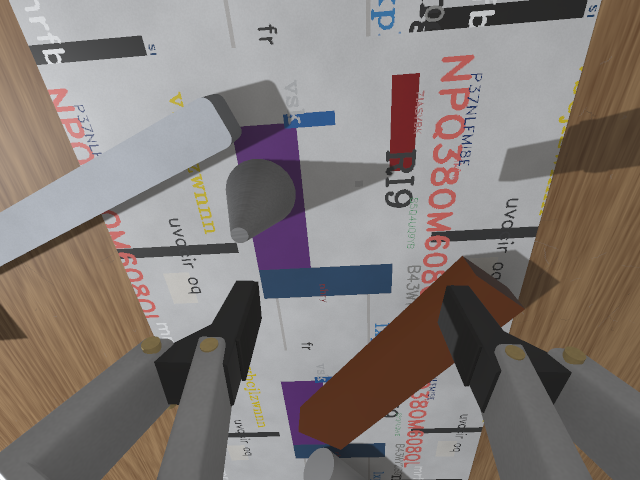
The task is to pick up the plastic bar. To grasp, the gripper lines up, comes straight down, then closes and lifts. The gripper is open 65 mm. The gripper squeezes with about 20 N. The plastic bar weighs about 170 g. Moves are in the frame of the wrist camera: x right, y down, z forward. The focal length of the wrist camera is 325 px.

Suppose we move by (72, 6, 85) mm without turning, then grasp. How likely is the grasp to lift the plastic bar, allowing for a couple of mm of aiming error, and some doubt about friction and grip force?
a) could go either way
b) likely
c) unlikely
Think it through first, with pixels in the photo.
Open fingertips: (401, 284) and (506, 286)
Their height above the table: 17 mm
Way in: a finger hits the plastic bar at (506, 302).
Answer: c
